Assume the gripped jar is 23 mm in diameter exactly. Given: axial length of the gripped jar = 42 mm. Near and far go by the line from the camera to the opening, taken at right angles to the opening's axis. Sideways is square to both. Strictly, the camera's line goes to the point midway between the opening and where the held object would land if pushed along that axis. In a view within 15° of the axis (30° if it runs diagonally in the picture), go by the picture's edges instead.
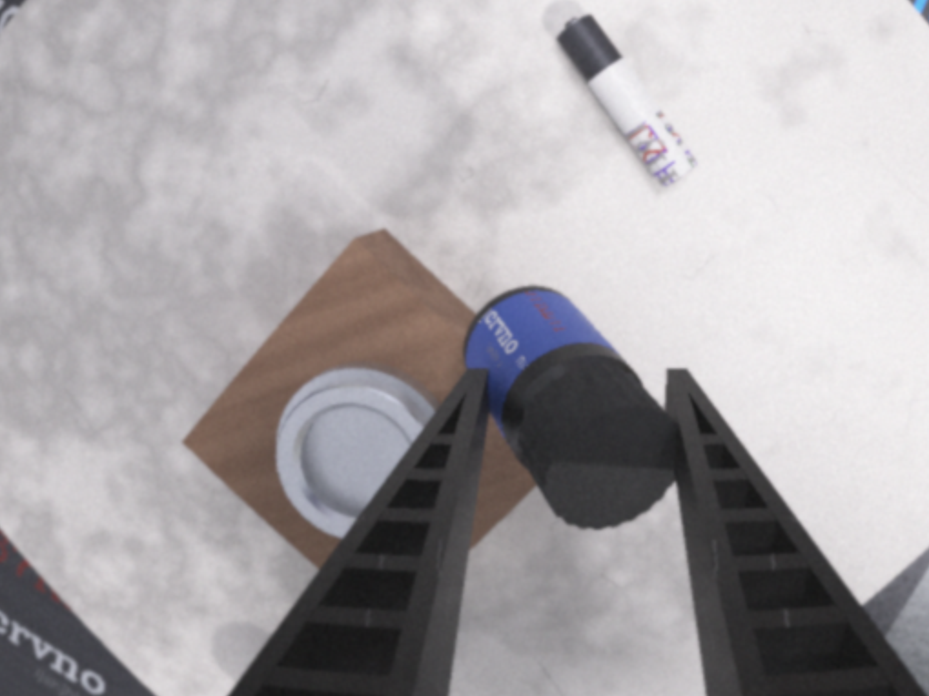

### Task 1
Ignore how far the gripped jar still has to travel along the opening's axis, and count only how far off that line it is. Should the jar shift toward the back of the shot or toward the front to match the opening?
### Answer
Toward the back
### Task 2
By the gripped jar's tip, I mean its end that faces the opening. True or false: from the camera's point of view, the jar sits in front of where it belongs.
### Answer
True
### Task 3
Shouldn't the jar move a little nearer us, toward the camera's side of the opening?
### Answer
No
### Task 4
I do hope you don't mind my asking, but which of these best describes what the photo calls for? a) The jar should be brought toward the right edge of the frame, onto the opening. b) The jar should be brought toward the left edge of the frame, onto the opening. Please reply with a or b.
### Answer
b
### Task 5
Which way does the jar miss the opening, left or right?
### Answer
right
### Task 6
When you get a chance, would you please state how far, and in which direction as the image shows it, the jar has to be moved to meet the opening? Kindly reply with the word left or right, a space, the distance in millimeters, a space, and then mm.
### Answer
left 15 mm
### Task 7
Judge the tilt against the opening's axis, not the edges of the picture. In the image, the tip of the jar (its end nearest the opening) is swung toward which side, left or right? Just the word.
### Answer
left
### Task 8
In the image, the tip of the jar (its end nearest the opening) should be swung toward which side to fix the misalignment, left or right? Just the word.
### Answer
right
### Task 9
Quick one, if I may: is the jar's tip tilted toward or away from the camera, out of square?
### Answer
Toward
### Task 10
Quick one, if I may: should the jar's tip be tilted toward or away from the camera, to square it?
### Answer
Away
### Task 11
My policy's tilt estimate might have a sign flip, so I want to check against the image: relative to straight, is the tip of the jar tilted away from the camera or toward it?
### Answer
The tip is tilted toward the camera.
